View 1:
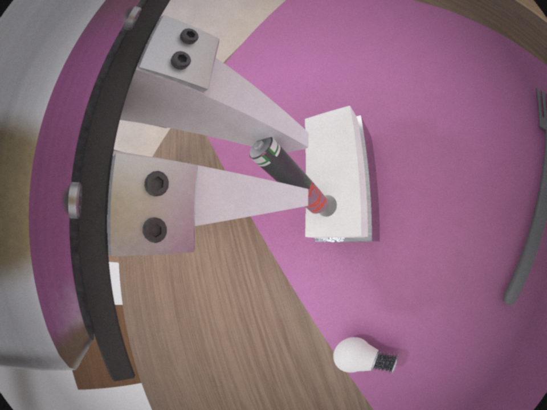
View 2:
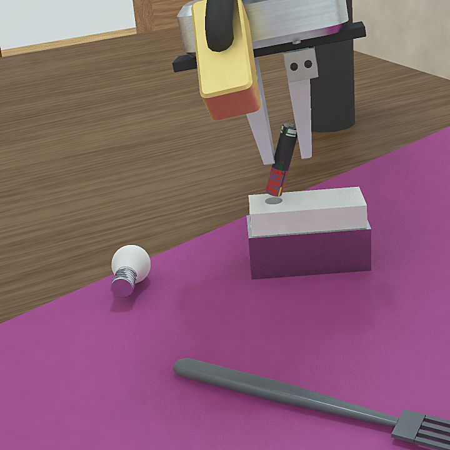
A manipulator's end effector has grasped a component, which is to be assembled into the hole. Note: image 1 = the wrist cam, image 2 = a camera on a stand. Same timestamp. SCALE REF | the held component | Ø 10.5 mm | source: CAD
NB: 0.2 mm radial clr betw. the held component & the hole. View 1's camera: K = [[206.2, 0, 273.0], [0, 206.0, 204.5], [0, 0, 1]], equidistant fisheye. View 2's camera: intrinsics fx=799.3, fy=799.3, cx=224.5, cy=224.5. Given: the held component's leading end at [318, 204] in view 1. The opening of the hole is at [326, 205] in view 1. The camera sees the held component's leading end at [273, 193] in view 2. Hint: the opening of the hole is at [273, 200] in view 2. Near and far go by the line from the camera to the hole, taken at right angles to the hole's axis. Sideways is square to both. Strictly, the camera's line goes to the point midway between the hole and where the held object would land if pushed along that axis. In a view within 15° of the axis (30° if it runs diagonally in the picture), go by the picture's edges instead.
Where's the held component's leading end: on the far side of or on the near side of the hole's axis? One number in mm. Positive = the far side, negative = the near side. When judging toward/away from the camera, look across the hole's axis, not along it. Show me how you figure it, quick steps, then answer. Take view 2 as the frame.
View 2: leading end at [273, 193], hole at [273, 200]
View 1: leading end at [318, 204], hole at [326, 205]
Let g be the gap along the axis, d the offset away from view 2's camera, and s the offset to the right in view 2
s ≈ 0.1 mm
In view 2 it looks 4.6 mm out along the axis: 0.92 g + 0.4 d = 4.6
In view 1 it looks 4.1 mm out along the axis: 0.43 g + 0.83 d + 0.36 s = 4.1
Solving: g = 3.7 mm, d = 3.0 mm
Final answer: 3.0
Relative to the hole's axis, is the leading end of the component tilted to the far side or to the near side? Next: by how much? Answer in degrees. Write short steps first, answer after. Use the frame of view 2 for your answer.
If it were straight, the component would be seen about 67° from end-on
It's seen about 70° from end-on
Its back end leans 70 - 67 = 3° to the far side, so its leading end points to the near side
Final answer: Near side, 3°
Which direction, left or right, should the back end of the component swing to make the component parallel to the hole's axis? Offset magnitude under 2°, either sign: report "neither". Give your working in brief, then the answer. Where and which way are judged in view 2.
Leading end at [273, 193]
30 mm back along its center line: [285, 148]
If it were straight, that would be at [270, 147]
The difference has a component of 14.5 px right
At about 1.66 px/mm, that's 14.5 / 1.66 = 8.7 mm
Its back end leans asin(8.7 / 30) = 17° that way, so its leading end points left
Final answer: Left
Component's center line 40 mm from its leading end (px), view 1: [267, 153]
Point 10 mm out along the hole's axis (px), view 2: [272, 185]
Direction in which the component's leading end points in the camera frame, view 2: [-0.22, 0.89, 0.39]
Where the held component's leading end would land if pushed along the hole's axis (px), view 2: [273, 198]
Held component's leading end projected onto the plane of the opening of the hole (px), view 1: [321, 205]
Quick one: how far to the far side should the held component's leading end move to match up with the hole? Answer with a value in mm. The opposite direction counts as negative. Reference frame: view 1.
-2.8
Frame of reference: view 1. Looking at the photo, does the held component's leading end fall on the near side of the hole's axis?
No
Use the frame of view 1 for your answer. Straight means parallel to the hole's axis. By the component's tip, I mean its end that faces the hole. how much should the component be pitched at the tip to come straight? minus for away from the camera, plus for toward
-9°
